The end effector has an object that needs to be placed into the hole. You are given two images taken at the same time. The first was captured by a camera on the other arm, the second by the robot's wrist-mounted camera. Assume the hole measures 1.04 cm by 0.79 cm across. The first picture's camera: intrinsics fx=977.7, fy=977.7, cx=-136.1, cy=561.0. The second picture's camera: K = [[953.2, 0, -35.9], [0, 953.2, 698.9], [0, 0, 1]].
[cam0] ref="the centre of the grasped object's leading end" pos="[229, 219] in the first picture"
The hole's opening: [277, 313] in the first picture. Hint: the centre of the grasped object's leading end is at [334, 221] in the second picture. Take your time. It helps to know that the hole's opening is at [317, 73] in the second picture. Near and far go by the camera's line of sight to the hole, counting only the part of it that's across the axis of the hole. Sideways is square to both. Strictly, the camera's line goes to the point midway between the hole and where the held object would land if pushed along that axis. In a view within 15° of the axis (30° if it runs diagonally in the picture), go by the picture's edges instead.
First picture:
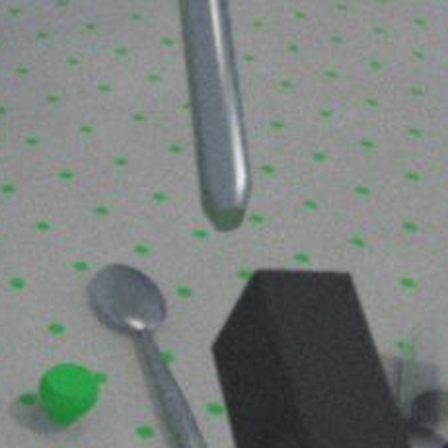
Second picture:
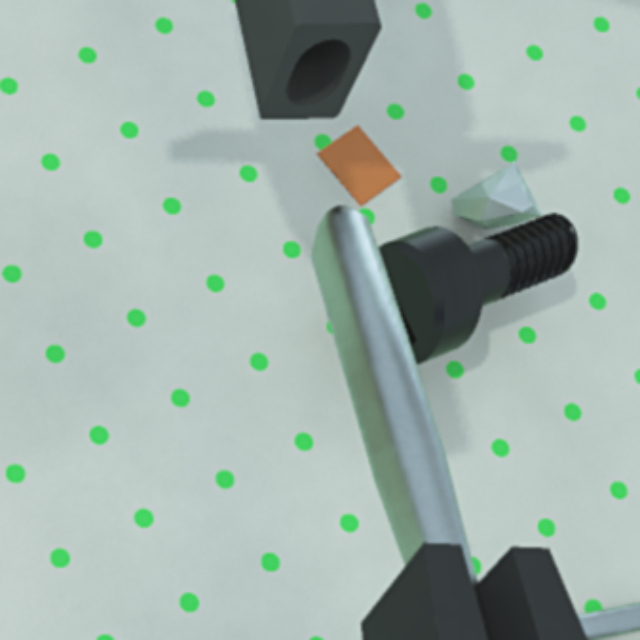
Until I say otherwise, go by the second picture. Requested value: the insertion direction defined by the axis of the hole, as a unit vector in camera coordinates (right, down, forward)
[-0.08, -0.96, 0.29]
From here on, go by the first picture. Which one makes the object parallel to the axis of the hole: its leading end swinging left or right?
right
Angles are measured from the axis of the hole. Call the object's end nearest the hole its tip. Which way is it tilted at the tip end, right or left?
left
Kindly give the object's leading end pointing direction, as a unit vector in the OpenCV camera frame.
[-0.03, 0.94, -0.35]
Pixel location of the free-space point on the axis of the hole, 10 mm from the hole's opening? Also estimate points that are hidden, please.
[261, 256]
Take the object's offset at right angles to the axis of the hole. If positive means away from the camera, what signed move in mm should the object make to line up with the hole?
-3.7 mm
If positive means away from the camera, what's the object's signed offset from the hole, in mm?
+3.7 mm
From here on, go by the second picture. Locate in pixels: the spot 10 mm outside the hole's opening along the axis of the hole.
[331, 128]
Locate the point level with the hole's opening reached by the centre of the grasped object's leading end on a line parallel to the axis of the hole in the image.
[305, 101]
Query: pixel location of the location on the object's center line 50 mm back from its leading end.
[423, 512]
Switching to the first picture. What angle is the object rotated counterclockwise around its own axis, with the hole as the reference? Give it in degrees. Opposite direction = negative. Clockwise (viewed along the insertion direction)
-11.3
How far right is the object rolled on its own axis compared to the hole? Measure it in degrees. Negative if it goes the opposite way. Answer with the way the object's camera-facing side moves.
-11.3
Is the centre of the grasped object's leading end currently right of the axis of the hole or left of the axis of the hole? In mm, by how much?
left, 2.6 mm
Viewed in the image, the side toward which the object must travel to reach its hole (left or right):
Right
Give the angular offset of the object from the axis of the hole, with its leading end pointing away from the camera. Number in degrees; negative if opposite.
+5.7
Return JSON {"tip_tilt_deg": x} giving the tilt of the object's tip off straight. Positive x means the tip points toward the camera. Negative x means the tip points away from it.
{"tip_tilt_deg": -5.7}
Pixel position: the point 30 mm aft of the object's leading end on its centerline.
[209, 60]
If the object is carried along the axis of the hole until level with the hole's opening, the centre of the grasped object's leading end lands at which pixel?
[261, 337]
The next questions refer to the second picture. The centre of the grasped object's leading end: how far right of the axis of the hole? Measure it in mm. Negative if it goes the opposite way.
-2.4
